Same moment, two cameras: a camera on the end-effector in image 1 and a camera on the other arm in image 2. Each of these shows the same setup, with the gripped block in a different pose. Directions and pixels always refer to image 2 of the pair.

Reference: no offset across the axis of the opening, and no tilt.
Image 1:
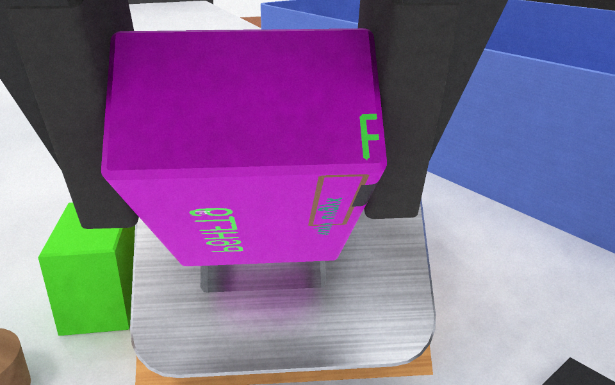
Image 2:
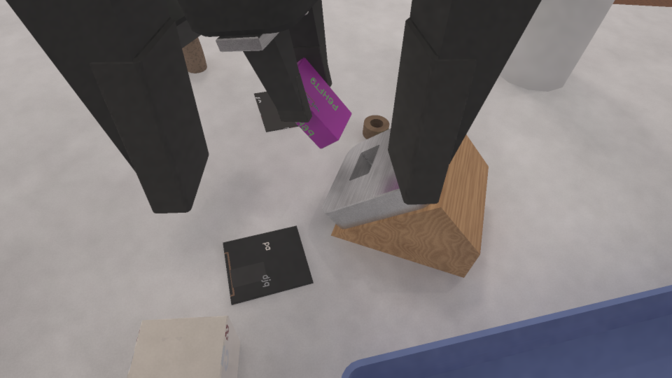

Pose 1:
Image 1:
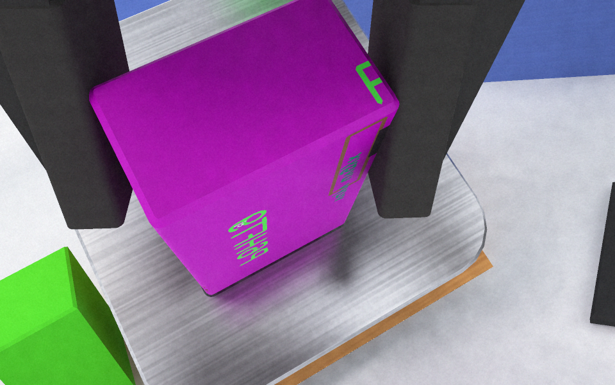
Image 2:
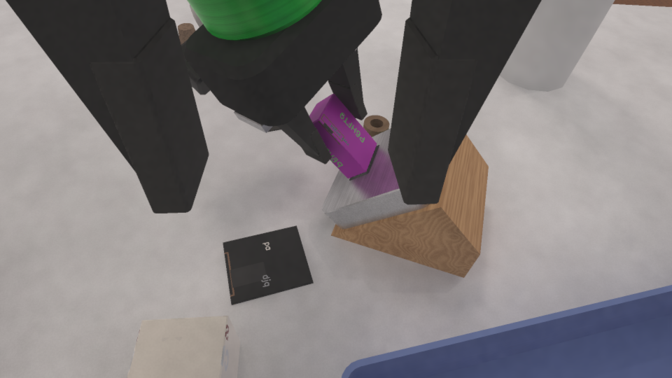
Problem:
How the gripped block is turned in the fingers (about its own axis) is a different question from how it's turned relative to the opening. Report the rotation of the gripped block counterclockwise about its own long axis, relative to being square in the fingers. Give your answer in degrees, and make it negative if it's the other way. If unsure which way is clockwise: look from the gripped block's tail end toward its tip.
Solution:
27

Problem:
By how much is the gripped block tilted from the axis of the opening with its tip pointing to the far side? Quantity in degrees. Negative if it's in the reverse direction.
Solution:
0

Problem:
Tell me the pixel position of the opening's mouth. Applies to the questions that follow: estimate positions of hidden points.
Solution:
[364, 162]

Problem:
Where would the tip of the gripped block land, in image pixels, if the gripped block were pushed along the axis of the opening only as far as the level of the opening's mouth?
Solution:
[364, 162]

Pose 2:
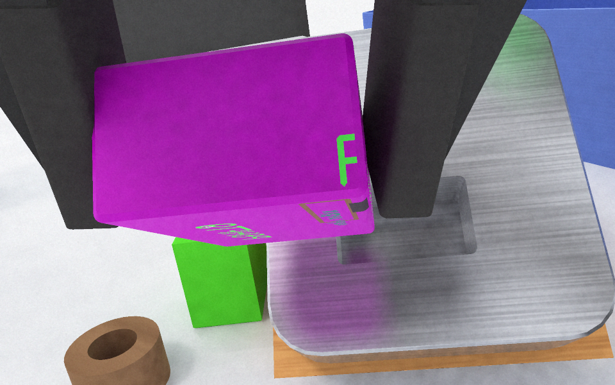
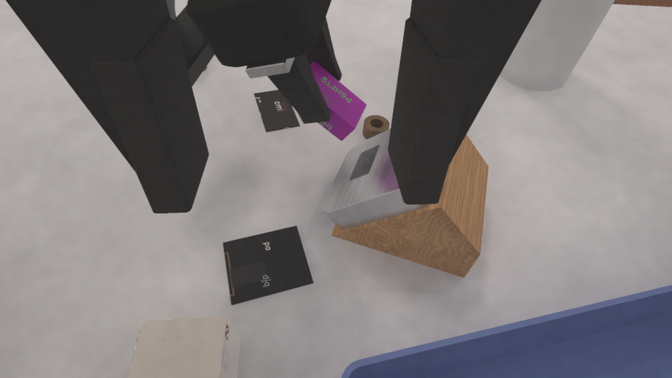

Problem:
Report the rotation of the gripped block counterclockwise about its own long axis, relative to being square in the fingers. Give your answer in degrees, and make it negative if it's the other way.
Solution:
2

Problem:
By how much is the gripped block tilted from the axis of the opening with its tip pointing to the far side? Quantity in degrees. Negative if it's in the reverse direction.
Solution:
-9

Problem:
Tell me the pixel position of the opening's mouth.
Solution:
[364, 162]

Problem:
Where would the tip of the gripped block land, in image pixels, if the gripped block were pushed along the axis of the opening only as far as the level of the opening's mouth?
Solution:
[372, 143]

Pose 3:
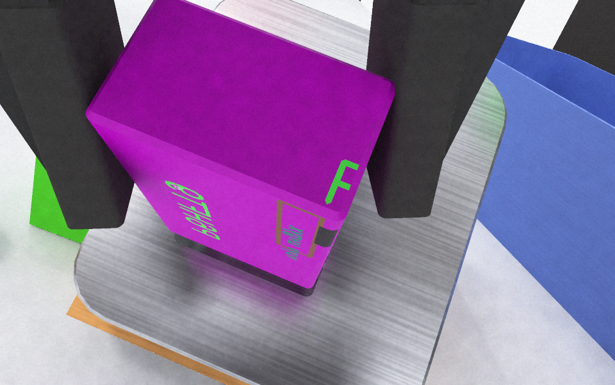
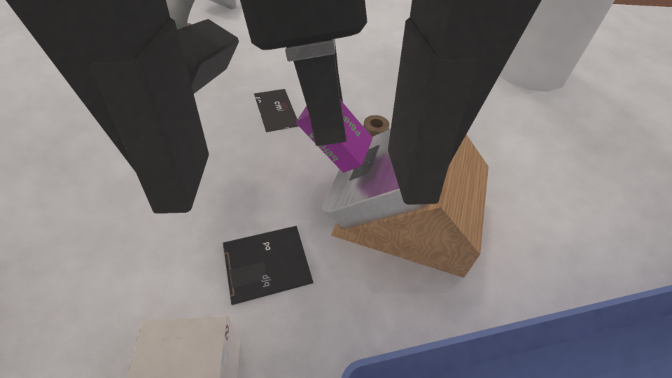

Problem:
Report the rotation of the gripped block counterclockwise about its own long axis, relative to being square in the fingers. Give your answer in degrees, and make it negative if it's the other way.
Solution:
-25

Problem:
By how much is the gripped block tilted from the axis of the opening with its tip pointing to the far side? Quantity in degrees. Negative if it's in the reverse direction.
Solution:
0

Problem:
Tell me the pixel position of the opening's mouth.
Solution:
[364, 162]

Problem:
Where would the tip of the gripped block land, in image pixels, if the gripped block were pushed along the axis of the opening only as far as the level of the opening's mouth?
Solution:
[364, 162]

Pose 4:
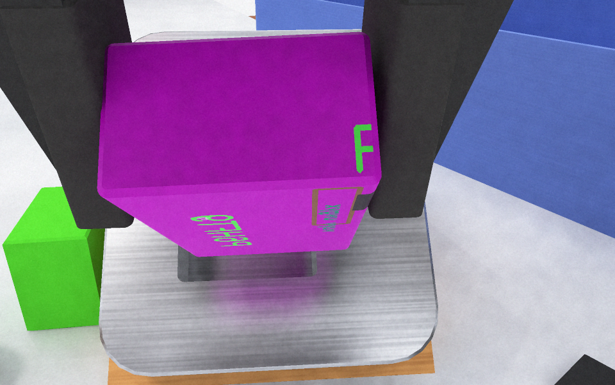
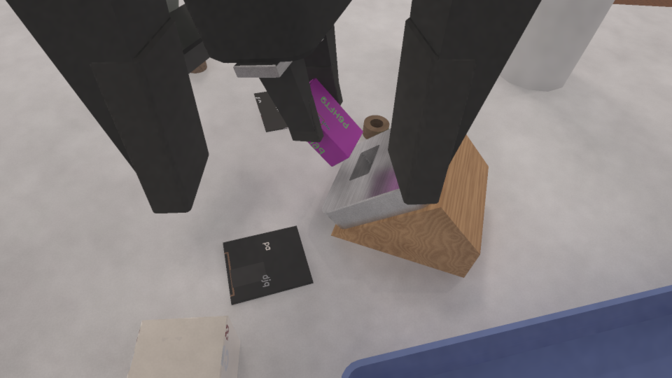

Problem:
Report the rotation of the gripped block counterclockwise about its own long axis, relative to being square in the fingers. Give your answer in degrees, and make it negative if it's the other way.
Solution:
0

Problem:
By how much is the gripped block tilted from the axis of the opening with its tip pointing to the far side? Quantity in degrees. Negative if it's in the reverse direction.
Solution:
-5

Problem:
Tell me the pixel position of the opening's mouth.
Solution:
[364, 162]

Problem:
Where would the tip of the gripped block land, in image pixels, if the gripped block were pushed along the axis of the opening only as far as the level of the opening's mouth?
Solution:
[363, 167]
